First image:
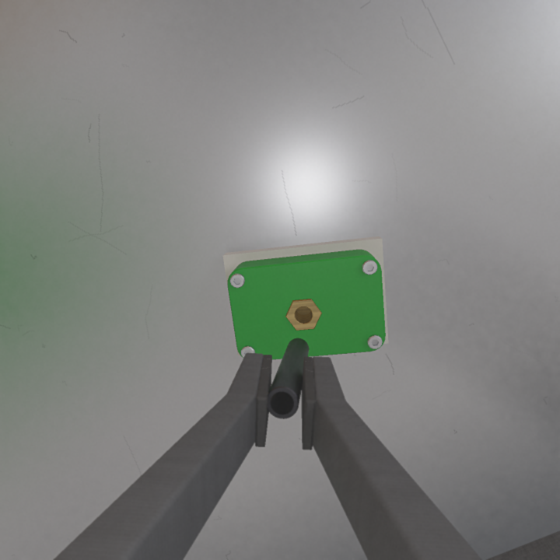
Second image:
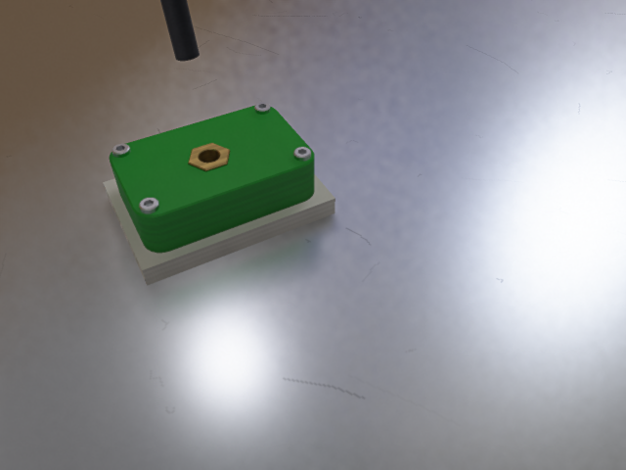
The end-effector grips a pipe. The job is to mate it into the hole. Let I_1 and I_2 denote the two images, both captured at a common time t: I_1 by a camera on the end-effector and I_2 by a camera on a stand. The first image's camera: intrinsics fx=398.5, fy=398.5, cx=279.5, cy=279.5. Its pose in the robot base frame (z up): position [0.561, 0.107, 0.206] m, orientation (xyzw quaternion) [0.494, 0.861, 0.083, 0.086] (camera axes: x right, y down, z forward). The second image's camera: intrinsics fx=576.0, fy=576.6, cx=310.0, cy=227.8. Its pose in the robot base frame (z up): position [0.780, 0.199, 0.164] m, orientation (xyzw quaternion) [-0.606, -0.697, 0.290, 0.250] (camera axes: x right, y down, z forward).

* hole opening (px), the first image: [303, 315]
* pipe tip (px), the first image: [298, 348]
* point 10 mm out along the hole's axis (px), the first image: [303, 322]
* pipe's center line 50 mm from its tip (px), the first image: [282, 400]
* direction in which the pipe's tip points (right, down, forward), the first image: [0.12, -0.08, 0.99]
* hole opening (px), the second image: [209, 155]
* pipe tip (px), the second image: [187, 56]
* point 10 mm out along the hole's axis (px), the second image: [205, 134]
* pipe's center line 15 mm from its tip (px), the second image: [176, 10]
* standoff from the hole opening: 41.4 mm
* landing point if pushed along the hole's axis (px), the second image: [204, 155]
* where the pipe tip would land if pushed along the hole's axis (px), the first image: [299, 313]
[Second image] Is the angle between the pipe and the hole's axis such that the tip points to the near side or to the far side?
near side
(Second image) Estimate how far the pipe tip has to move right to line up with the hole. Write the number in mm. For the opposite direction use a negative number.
1.8
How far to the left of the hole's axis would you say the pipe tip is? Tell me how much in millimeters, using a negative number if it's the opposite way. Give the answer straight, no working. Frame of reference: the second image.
1.8
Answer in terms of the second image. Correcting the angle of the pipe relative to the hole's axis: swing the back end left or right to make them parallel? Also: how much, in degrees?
right, 4°
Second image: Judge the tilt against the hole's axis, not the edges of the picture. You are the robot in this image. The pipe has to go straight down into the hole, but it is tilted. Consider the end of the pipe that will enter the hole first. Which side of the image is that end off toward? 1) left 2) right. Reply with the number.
2
